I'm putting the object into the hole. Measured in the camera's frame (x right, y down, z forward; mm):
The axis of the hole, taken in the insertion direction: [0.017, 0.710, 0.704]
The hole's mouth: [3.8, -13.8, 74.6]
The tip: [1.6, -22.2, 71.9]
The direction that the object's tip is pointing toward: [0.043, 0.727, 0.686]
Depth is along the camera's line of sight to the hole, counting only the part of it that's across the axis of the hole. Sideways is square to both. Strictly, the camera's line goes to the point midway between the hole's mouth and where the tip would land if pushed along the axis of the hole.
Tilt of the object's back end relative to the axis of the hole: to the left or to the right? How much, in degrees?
2° left
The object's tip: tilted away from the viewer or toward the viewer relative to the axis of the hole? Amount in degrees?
1° toward
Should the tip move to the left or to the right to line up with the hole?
Right
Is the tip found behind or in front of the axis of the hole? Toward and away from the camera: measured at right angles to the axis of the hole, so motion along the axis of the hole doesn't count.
Behind
